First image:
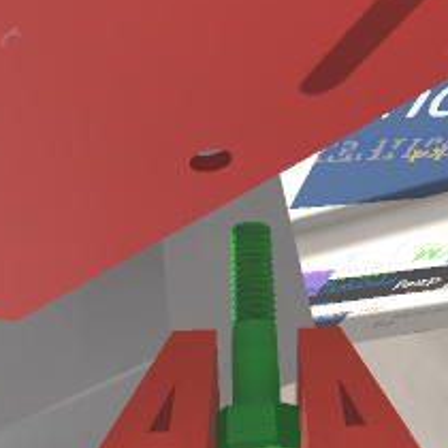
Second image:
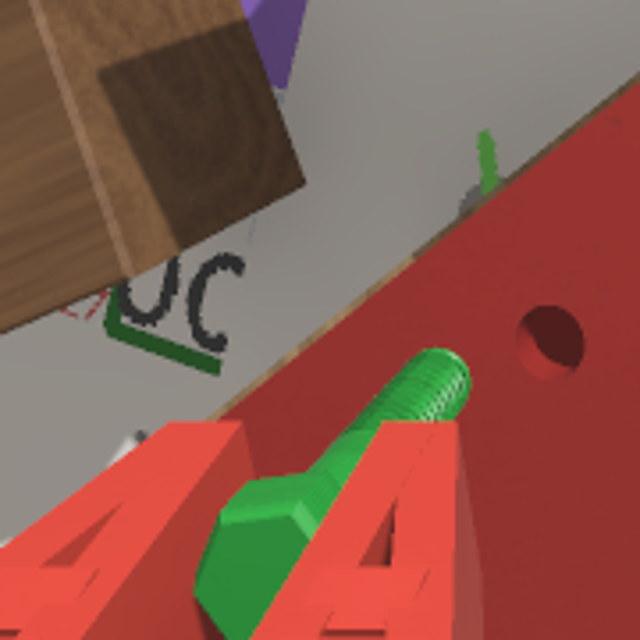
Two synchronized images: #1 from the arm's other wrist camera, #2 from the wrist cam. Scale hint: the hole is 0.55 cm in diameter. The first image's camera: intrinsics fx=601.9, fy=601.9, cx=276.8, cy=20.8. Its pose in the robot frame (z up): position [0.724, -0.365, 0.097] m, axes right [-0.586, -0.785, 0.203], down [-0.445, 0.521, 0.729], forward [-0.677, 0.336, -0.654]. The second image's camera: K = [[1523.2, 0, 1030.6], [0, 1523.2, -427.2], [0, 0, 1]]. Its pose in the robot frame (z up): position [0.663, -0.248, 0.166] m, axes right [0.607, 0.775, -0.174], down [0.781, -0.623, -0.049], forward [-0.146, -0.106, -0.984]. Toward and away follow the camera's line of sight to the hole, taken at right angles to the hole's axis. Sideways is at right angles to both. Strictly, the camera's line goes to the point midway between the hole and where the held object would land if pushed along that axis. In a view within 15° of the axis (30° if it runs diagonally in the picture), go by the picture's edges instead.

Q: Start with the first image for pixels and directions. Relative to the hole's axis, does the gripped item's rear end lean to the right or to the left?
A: Left
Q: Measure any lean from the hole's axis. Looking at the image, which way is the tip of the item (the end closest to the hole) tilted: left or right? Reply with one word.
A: right
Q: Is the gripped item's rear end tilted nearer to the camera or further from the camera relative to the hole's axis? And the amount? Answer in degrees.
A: 1° nearer
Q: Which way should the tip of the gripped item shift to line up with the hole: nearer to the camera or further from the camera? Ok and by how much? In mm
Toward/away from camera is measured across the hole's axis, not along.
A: 1.3 mm nearer
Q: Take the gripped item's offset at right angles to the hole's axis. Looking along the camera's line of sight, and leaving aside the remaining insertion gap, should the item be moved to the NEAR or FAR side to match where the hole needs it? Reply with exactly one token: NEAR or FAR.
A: NEAR
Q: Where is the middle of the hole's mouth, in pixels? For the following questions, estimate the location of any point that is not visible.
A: [211, 160]
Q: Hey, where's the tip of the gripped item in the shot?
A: [250, 229]
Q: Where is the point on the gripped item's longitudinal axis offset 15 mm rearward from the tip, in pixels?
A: [255, 370]
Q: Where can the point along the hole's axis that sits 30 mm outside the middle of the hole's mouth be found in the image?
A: [252, 438]
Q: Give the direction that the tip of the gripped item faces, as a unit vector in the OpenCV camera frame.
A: [-0.07, -0.73, 0.68]
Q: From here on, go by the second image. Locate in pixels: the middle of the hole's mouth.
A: [549, 343]
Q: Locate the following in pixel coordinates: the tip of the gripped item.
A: [437, 382]
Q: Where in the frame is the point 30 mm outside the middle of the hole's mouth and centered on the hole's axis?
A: [284, 588]
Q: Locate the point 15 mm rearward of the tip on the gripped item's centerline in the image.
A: [328, 508]
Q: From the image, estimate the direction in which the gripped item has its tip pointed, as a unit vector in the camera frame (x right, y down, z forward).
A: [0.04, 0.04, 1.00]
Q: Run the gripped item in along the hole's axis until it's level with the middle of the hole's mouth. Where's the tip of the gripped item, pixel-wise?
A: [507, 323]
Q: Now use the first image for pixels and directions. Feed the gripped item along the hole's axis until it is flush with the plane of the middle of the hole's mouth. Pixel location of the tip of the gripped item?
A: [237, 160]
